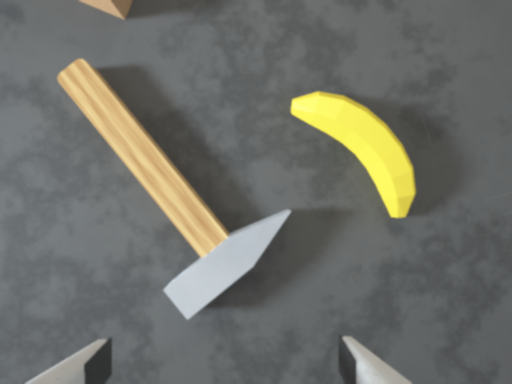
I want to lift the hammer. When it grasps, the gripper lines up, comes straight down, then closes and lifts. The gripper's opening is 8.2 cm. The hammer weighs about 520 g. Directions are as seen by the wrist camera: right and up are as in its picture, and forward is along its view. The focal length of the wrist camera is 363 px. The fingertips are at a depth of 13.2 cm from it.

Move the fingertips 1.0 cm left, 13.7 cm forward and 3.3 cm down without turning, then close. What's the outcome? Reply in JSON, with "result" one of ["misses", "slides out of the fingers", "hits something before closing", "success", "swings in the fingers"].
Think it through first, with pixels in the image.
Open fingertips: (172, 317) and (283, 315)
Their height above the table: 1.5 cm
Way in: clear.
The fingers overlap it by 1.2 cm from their tips.
They meet a corner or a slope.
That's too steep for friction to hold.
Answer: {"result": "slides out of the fingers"}

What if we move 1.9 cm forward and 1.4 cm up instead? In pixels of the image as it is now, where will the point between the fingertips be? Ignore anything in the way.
(229, 301)
